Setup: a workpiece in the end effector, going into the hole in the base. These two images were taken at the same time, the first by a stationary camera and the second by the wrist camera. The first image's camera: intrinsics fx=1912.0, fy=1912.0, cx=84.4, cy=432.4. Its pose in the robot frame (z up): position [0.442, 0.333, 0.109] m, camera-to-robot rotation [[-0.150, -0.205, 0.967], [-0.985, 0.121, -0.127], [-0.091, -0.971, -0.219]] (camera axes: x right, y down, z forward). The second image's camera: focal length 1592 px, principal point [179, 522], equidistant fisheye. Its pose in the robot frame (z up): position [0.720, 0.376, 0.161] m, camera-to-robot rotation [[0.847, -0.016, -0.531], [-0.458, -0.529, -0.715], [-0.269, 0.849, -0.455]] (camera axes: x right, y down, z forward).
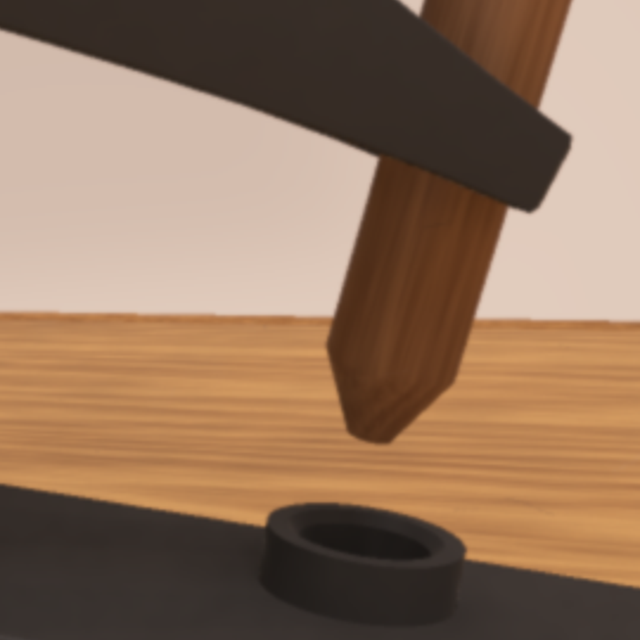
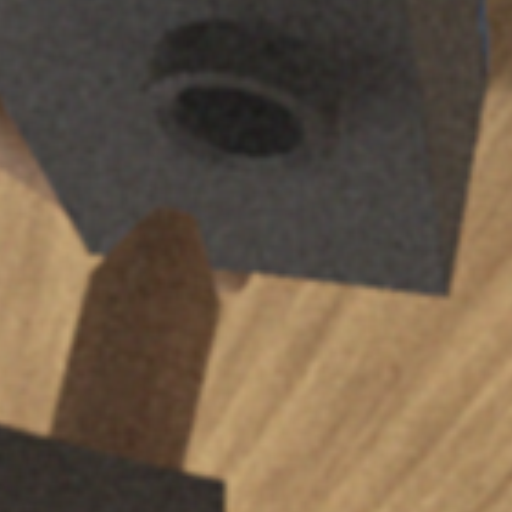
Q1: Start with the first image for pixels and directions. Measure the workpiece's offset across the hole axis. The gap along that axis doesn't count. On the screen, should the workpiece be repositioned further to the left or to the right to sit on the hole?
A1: It should be repositioned further to the right.
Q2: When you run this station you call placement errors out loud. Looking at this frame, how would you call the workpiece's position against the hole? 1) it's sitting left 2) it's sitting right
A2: 1
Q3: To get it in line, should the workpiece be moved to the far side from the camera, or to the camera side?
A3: To the far side from the camera, 4 mm.
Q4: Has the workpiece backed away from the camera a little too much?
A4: No
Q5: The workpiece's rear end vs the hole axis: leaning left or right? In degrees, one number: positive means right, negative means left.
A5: +7
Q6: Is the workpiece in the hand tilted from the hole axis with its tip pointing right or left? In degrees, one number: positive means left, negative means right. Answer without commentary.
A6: +7
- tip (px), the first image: [368, 436]
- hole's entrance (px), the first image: [366, 533]
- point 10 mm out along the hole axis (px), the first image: [380, 446]
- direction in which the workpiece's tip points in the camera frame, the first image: [-0.23, 0.93, 0.30]
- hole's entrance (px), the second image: [235, 130]
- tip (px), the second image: [173, 216]
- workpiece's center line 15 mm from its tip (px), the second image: [139, 353]
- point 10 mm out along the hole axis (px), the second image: [214, 211]
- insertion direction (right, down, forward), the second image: [0.23, -0.94, 0.27]
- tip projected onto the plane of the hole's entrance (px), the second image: [199, 120]
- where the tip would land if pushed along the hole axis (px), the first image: [351, 541]
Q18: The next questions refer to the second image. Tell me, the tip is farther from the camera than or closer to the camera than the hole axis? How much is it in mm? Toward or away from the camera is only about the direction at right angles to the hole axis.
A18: 0 mm
